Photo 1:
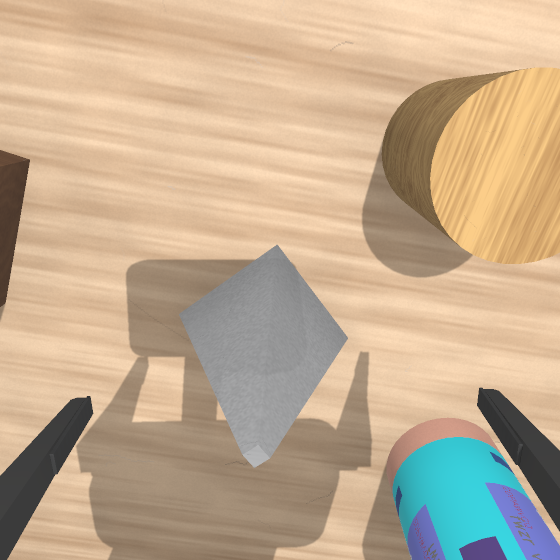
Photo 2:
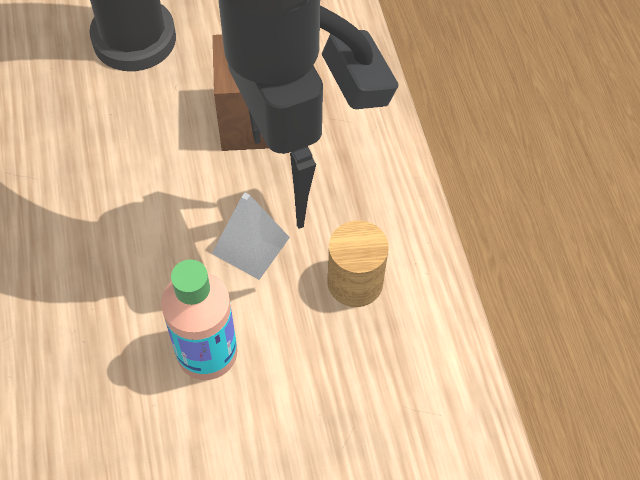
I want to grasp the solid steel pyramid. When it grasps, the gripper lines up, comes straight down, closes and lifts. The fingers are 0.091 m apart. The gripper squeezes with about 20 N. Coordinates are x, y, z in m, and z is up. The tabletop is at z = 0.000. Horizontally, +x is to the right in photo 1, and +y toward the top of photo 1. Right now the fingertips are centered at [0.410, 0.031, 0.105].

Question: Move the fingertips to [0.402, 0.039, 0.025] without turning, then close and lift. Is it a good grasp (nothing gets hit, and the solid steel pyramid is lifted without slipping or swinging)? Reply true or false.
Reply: false

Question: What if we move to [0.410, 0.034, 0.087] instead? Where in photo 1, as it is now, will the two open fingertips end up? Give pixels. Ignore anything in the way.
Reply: [112, 357] and [455, 349]
